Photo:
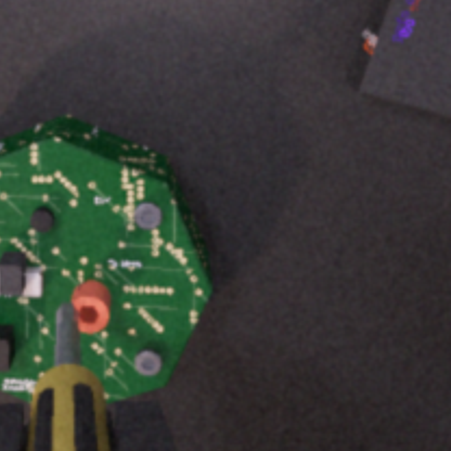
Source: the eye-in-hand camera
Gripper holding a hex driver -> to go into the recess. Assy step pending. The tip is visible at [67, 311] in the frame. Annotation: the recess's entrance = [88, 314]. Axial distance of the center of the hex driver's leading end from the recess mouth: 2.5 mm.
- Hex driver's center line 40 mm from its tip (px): [68, 405]
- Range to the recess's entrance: 16.2 cm
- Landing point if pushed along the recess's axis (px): [69, 305]
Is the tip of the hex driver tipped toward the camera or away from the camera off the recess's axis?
Away
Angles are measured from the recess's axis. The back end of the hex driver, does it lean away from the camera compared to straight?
No
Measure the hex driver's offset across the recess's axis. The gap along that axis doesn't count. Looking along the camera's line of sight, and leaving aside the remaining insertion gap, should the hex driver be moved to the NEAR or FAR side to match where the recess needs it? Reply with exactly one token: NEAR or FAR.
FAR
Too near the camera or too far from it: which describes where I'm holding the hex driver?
Too near the camera.
